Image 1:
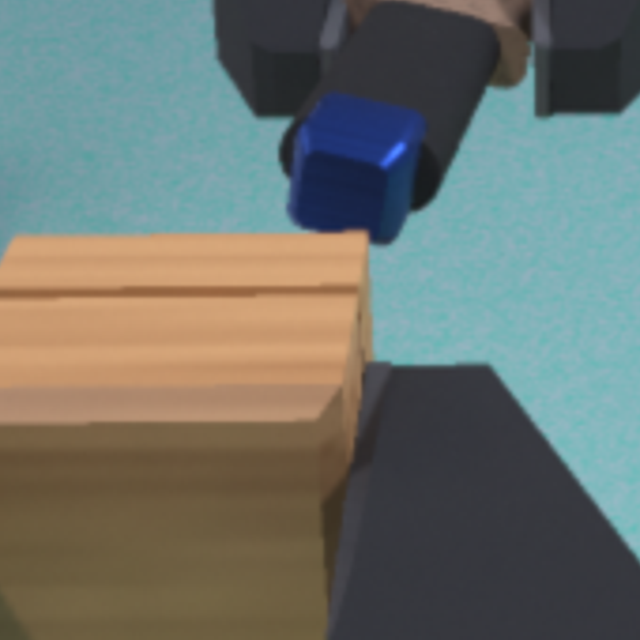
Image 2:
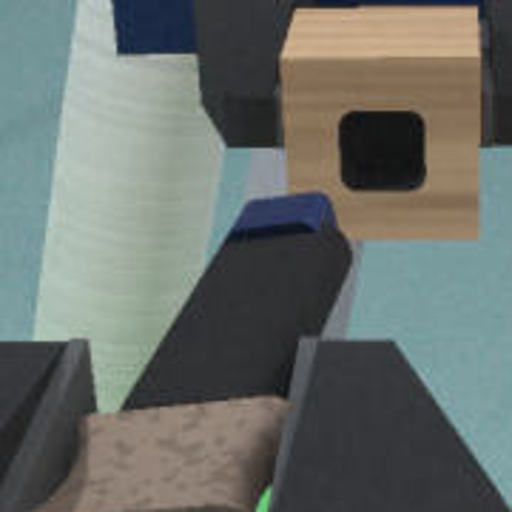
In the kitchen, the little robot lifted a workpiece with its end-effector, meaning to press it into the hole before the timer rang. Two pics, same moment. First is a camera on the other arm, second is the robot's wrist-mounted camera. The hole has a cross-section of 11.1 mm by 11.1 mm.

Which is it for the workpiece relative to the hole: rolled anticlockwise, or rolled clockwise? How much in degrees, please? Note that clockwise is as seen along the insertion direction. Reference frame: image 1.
10.9° anticlockwise
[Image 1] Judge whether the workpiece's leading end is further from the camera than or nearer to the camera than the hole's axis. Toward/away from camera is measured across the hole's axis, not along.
Nearer
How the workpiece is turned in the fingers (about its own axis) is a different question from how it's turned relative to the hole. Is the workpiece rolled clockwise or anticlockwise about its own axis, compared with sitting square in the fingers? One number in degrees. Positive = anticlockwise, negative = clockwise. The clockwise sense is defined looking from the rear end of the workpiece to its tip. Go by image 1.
+11.0
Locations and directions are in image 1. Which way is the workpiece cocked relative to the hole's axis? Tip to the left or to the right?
Left
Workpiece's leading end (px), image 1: (341, 197)
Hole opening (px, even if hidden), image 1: (205, 389)
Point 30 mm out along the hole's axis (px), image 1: (253, 222)
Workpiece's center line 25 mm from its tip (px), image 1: (397, 100)
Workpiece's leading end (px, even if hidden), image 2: (300, 227)
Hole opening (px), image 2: (382, 151)
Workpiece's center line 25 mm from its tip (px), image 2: (243, 336)
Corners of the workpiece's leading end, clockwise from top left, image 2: (260, 201), (324, 192), (340, 253), (277, 261)
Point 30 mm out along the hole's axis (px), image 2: (371, 249)
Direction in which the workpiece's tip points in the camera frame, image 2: [0.15, -0.47, 0.87]
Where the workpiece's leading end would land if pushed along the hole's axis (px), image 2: (321, 133)
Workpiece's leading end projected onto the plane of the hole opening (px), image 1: (309, 358)
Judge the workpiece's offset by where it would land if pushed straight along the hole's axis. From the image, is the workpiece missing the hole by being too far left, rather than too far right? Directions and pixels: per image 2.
Yes
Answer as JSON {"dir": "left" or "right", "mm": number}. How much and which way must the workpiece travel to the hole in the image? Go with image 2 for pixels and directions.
{"dir": "right", "mm": 8.1}
